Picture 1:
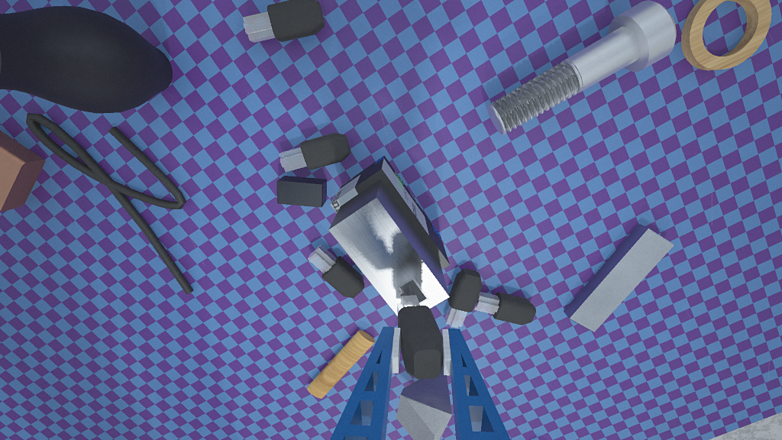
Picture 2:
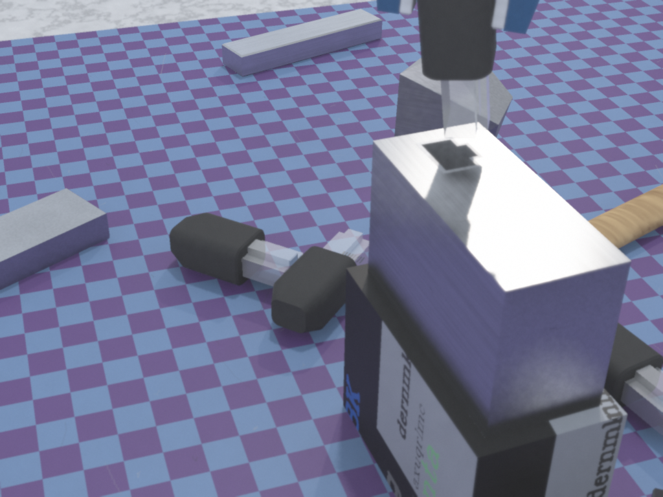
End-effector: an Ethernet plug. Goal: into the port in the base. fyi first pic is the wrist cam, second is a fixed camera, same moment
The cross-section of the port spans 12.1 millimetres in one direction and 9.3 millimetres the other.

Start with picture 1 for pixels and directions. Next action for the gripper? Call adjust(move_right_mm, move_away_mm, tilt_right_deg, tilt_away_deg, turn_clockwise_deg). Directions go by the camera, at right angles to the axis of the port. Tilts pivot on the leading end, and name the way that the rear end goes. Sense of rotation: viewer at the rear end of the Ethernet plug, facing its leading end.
adjust(2.5, -3.9, -7, 5, -33)
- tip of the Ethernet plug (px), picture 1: (409, 307)
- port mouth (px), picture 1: (413, 292)
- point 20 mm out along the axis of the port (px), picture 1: (415, 318)
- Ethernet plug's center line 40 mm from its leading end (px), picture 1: (426, 361)
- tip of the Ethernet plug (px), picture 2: (463, 124)
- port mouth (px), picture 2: (448, 154)
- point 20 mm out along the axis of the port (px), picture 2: (455, 67)
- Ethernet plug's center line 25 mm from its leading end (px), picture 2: (457, 15)
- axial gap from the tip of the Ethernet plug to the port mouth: 0.55 cm
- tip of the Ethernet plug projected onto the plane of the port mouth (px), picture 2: (460, 147)
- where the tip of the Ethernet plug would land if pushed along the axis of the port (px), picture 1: (408, 300)
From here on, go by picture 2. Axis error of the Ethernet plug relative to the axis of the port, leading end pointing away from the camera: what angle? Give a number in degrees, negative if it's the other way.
4.8
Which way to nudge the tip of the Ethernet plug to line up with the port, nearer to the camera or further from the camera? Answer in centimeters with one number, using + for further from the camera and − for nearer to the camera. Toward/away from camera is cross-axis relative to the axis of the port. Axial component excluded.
-0.39
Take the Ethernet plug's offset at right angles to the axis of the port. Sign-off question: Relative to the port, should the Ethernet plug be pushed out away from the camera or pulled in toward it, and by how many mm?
In toward the camera, 3.9 mm
